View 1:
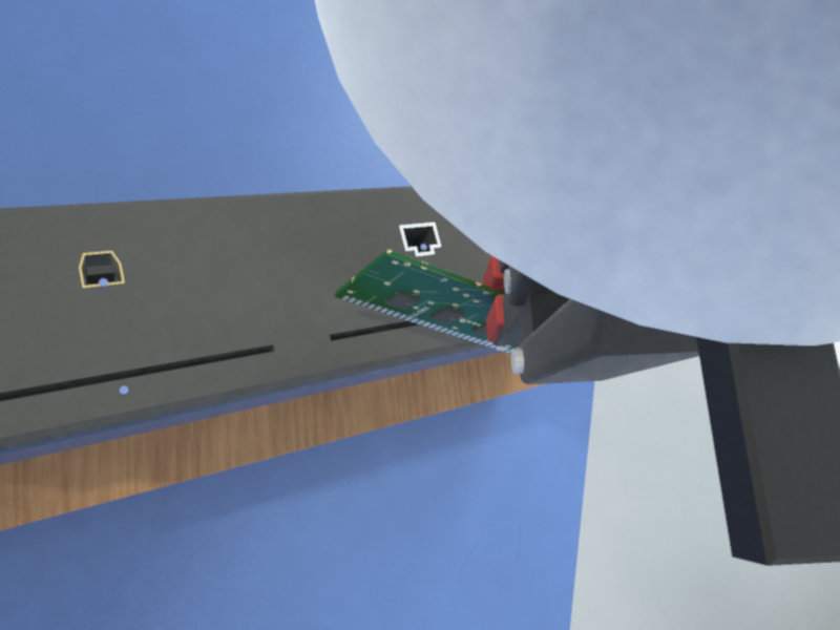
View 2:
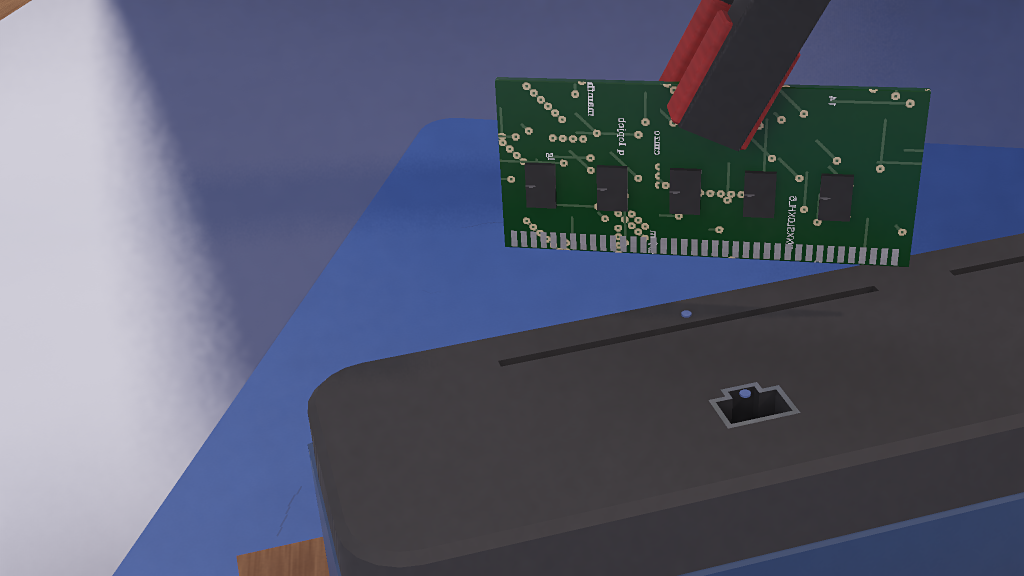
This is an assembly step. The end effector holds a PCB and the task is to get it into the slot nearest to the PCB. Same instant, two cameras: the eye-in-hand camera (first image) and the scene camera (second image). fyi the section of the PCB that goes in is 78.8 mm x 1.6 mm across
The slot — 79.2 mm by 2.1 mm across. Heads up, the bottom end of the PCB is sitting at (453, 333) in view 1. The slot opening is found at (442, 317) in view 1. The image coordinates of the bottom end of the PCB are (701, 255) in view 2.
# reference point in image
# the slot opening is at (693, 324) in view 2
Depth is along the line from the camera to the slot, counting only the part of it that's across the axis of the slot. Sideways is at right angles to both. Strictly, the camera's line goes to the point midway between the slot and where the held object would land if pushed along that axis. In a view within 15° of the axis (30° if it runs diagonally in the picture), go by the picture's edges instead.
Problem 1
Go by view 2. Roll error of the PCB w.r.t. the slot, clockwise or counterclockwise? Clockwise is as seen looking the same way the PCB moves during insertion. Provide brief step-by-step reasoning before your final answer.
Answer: Across its leading end, its midline runs from (514, 245) to (899, 265)
Matched to the slot, that would run from (518, 290) to (874, 222)
So it's rolled about 26° clockwise
So: clockwise
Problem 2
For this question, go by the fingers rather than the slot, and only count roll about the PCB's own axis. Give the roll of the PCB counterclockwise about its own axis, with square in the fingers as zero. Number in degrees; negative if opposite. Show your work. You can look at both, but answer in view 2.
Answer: Across its leading end, its midline runs from (514, 245) to (899, 265)
Square in the fingers, that would run from (511, 267) to (891, 242)
So it's rolled about 13° clockwise
So: -13
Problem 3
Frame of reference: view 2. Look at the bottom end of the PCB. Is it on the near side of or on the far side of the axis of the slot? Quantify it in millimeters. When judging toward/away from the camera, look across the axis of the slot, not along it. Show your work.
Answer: View 2: leading end at (701, 255), slot at (693, 324)
View 1: leading end at (453, 333), slot at (442, 317)
Let g be the gap along the axis, d the offset away from view 2's camera, and s the offset to the right in view 2
s ≈ 1.2 mm
In view 2 it looks 13.8 mm out along the axis: 0.84 g + 0.55 d = 13.8
In view 1 it looks 1.1 mm out along the axis: 0.54 g - 0.51 d - 0.67 s = 1.1
Solving: g = 11.1 mm, d = 8.1 mm
So: 8.1 mm to the far side
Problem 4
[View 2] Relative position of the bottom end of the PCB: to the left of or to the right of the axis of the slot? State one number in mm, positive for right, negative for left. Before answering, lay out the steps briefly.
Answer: Leading end at (701, 255), slot at (693, 324)
Gap along the axis ≈ 11.0 mm
Pushed straight in, it lands at (700, 302)
Its miss has a component of 5.9 px right
Scale that way ≈ 5.07 px/mm
Offset = 5.9 / 5.07 = 1.2 mm
So: +1.2
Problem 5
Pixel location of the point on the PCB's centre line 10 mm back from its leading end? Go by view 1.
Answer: (471, 325)
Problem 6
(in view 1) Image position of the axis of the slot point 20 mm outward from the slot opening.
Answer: (474, 301)
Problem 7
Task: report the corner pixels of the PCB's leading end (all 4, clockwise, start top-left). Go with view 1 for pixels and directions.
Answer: (340, 293), (551, 362), (551, 367), (339, 299)
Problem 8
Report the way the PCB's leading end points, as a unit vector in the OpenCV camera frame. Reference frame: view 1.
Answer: [-0.45, 0.24, 0.86]
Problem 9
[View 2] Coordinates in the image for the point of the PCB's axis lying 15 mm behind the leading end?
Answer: (703, 187)
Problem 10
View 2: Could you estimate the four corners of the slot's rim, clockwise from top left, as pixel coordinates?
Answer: (504, 359), (867, 286), (872, 291), (507, 365)
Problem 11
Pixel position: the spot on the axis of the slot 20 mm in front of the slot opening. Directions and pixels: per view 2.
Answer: (696, 236)
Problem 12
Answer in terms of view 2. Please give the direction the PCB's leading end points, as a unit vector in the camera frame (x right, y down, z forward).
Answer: [0.05, 0.85, 0.52]
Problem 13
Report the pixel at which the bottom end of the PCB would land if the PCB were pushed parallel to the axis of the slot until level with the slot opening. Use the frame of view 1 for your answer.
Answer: (436, 340)
